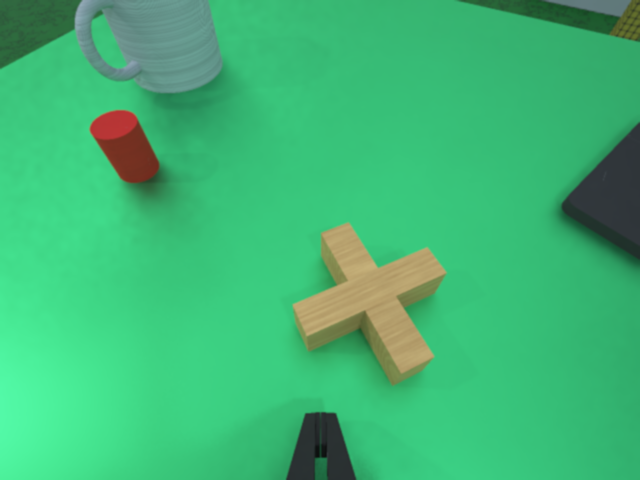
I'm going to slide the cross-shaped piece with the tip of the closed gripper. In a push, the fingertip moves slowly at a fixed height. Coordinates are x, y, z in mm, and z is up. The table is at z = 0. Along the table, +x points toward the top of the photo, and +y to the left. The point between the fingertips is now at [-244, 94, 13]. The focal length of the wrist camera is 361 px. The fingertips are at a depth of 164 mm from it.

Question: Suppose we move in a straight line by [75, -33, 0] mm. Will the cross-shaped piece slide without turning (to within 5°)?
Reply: Yes
